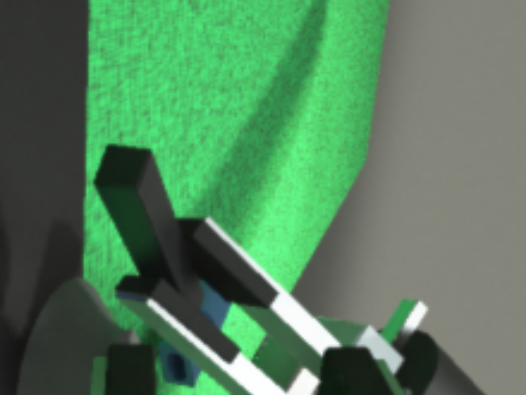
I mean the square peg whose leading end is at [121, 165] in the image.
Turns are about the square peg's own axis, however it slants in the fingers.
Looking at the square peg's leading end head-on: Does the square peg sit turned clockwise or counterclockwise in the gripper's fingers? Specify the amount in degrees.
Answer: 18.9° counterclockwise
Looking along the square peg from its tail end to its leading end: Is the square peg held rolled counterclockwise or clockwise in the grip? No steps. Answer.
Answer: clockwise
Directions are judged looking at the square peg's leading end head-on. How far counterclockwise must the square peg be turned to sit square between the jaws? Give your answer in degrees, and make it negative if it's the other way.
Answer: -18.9
